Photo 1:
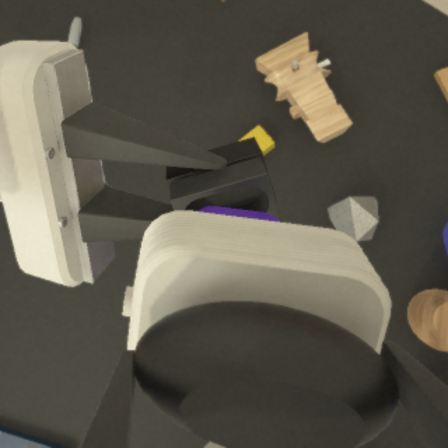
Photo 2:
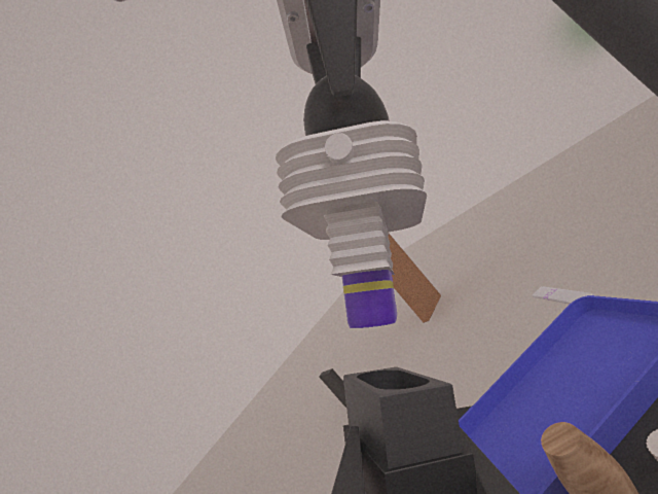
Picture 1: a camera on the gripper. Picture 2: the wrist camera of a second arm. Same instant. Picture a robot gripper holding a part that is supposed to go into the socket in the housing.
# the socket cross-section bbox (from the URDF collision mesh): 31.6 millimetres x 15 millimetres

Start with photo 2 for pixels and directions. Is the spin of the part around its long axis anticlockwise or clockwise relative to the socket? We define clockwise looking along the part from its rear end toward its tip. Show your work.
Across its tip, its midline runs from [353, 325] to [396, 320]
Matched to the socket, that would run from [354, 325] to [394, 319]
So it's rolled about 24° clockwise
So: clockwise

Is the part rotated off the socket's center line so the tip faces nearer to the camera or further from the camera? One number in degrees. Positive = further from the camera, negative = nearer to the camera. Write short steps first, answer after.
Tip at [374, 322]
50 mm back along its center line: [353, 167]
If it were straight, that would be at [355, 169]
The difference has a component of 2.2 px nearer to the camera
At about 1.19 px/mm, that's 2.2 / 1.19 = 1.8 mm
Its rear end leans asin(1.8 / 50) = 2° that way, so its tip points further from the camera
So: 2

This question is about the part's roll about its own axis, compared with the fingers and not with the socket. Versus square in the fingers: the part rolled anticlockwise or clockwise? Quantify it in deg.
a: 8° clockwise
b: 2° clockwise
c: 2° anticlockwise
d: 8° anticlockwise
a

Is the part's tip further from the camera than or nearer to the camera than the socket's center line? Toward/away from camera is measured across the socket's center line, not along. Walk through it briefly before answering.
Photo 2: tip at [374, 322], socket at [389, 378]
Photo 1: tip at [236, 227], socket at [225, 210]
Let g be the gap along the axis, d the offset away from photo 2's camera, and s the offset to the right in photo 2
s ≈ -2.3 mm
In photo 2 it looks 16.1 mm out along the axis: 0.98 g + 0.18 d = 16.1
In photo 1 it looks 2.1 mm across the axis (right is positive): 0.97 d - 0.26 s = 2.1
Solving: g = 16.1 mm, d = 1.5 mm
So: further

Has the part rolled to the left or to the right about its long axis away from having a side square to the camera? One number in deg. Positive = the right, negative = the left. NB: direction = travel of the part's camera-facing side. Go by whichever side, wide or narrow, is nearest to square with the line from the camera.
-6
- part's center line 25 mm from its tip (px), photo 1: [244, 271]
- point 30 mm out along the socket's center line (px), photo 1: [236, 257]
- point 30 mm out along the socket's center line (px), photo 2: [376, 275]
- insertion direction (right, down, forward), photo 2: [0.11, 0.98, -0.19]
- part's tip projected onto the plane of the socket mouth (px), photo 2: [381, 378]
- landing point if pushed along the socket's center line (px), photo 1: [230, 205]

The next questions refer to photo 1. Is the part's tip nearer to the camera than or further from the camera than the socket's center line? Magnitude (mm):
1.8 mm nearer

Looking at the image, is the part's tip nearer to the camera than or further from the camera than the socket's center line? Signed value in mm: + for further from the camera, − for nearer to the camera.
-1.8

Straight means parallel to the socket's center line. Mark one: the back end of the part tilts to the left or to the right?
left
